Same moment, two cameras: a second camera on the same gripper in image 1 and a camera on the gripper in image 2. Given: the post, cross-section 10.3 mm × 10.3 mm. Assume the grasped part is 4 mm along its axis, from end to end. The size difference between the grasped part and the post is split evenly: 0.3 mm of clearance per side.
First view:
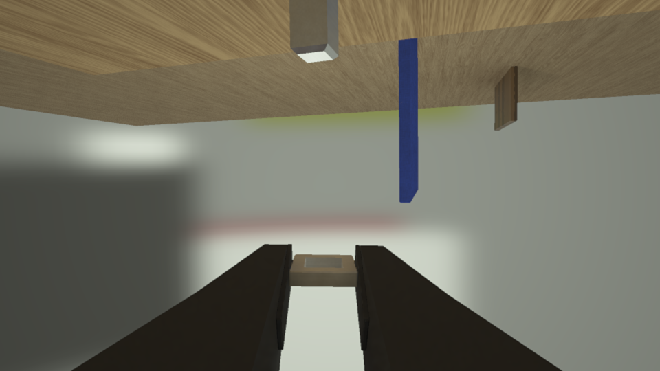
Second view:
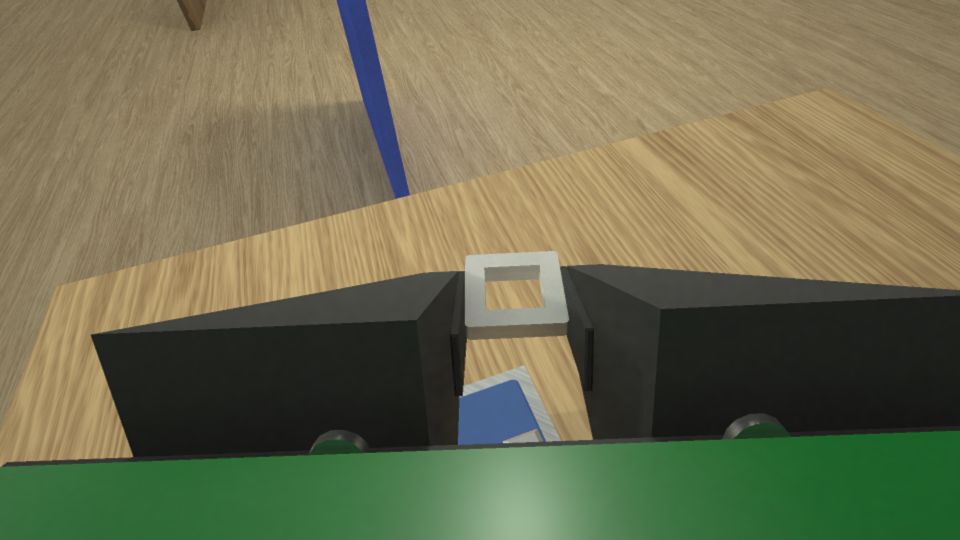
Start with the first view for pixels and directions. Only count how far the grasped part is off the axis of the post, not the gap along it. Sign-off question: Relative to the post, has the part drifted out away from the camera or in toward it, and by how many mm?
Out away from the camera, 3.4 mm

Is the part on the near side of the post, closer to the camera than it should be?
No

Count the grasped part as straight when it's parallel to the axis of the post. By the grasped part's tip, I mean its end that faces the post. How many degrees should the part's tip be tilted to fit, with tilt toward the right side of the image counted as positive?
-2°

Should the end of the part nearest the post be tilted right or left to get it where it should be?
left

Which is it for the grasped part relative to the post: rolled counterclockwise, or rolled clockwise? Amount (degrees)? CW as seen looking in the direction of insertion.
clockwise, 18°
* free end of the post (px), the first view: x=315, y=57
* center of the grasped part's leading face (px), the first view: x=323, y=262
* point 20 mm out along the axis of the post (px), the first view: x=316, y=131
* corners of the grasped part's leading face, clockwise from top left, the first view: x=294, y=253, x=352, y=254, x=358, y=272, x=288, y=271
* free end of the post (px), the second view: x=527, y=449
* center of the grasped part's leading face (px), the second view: x=513, y=300
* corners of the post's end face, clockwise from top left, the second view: x=508, y=441, x=534, y=432, x=546, y=457, x=519, y=467
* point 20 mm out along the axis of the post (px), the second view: x=525, y=412
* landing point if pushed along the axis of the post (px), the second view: x=521, y=437
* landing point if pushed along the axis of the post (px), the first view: x=320, y=61

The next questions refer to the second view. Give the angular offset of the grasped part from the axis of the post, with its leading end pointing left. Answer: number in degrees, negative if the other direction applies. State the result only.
+2
